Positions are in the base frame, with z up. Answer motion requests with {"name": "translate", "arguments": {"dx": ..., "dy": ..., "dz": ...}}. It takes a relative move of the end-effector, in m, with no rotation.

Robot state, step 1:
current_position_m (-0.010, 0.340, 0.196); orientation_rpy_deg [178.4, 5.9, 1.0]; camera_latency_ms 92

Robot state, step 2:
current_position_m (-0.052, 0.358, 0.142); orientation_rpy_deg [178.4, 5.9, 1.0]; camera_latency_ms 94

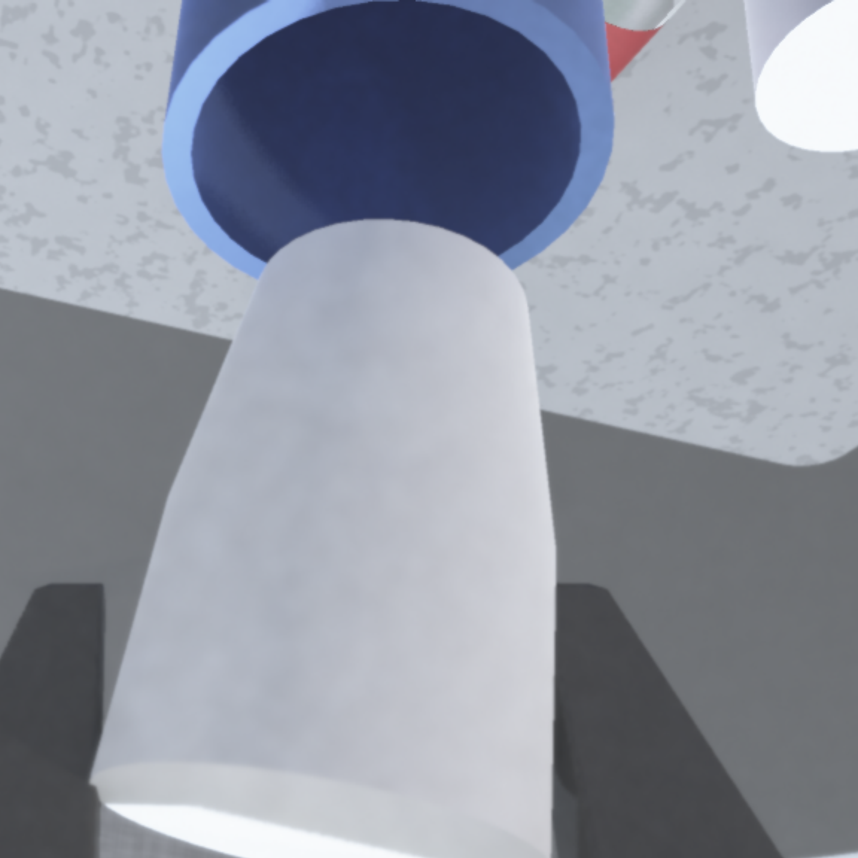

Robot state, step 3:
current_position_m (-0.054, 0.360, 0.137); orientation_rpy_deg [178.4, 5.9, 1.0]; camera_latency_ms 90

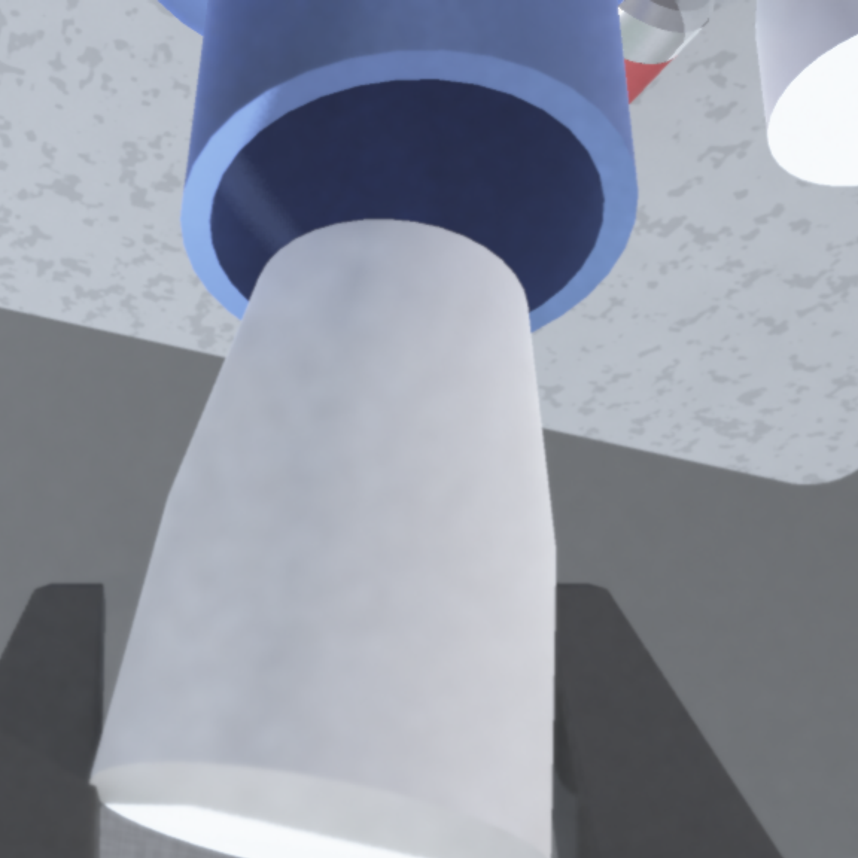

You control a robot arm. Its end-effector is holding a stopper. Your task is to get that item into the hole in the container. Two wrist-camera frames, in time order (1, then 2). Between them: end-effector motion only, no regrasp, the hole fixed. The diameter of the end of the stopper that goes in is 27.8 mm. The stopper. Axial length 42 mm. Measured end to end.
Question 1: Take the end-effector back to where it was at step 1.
{"name": "translate", "arguments": {"dx": 0.044, "dy": -0.020, "dz": 0.059}}
